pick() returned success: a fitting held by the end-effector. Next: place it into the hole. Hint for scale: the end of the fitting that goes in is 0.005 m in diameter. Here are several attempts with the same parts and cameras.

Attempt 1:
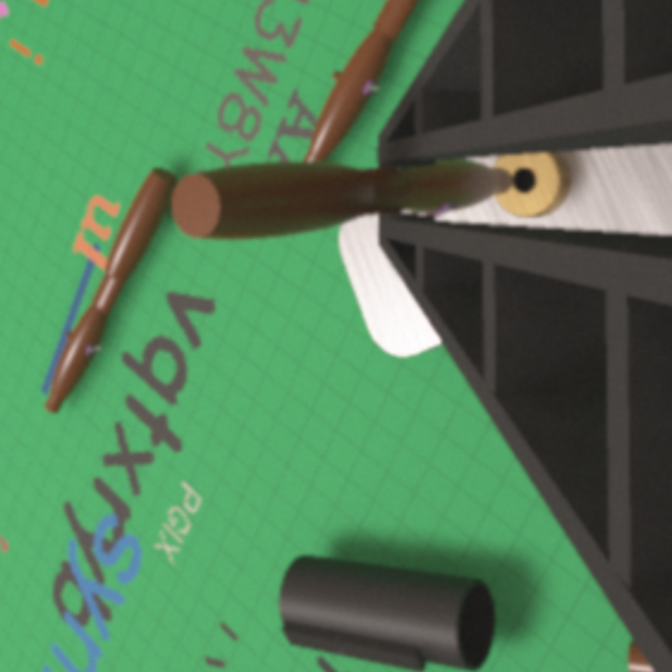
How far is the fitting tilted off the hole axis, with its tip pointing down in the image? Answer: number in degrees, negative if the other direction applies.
-2
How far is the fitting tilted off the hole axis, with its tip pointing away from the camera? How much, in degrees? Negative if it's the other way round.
0
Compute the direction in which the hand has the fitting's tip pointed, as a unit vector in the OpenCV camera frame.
[0.59, -0.02, 0.81]

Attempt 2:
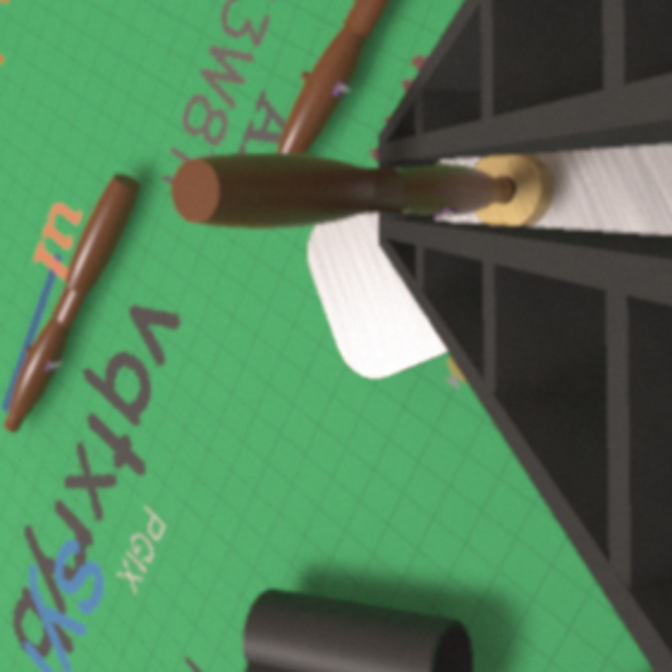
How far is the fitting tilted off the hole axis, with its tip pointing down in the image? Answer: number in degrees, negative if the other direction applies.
0
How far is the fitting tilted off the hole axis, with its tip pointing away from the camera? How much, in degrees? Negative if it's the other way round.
0
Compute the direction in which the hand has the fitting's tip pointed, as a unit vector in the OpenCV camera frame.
[0.59, 0.02, 0.81]

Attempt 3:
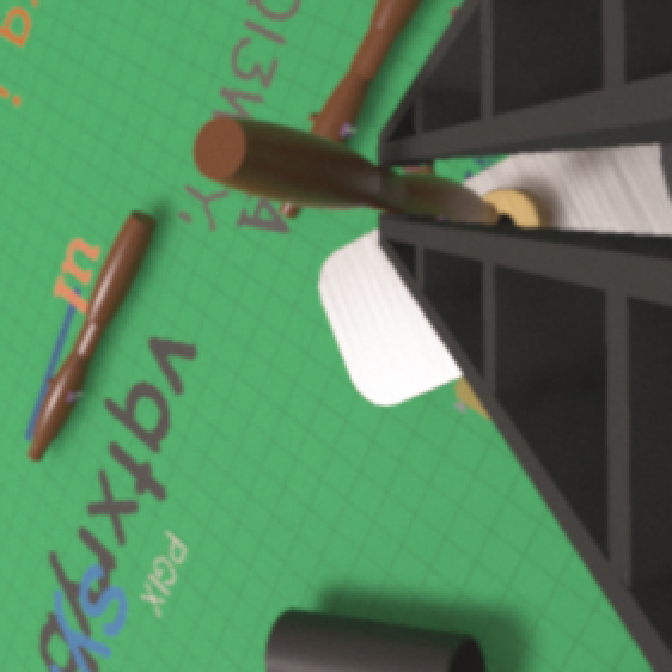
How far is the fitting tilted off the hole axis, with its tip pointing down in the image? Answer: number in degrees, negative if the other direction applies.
6
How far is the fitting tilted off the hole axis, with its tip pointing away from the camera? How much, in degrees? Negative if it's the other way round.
5
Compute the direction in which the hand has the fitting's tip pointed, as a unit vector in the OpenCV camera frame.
[0.53, 0.13, 0.84]
